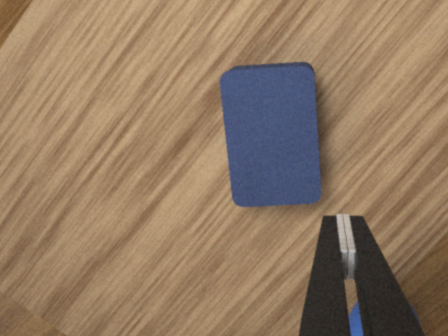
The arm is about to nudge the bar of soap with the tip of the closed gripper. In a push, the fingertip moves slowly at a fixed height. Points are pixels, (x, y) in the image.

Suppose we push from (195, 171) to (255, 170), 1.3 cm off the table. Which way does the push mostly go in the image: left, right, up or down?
right

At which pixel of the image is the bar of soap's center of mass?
(273, 133)

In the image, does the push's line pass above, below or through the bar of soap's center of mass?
Below it

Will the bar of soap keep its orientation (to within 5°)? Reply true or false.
false
